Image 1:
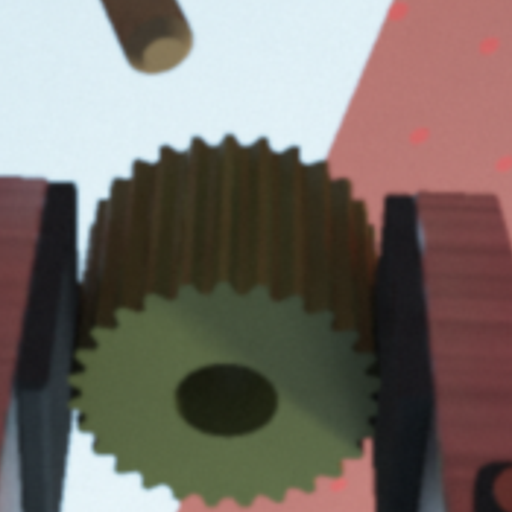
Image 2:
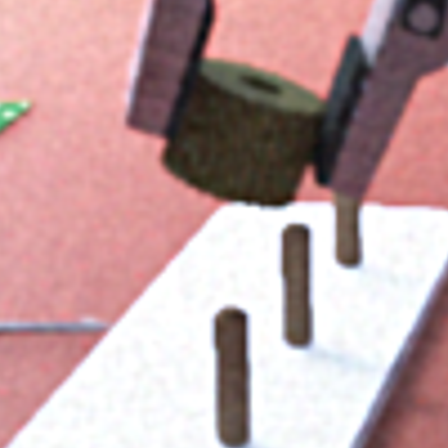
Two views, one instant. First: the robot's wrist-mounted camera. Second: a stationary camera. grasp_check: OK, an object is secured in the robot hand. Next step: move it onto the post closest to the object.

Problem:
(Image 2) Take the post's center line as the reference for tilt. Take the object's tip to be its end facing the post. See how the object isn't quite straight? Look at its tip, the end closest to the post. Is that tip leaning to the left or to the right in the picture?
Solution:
Left

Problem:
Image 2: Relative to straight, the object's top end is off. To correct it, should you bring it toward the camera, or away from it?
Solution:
away

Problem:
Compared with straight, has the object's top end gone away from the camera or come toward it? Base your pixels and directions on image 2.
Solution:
Toward

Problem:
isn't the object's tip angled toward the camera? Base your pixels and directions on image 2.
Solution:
no

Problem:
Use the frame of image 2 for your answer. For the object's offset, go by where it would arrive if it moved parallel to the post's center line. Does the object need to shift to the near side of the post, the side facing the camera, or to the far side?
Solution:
near

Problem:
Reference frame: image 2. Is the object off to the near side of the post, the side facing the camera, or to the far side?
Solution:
far
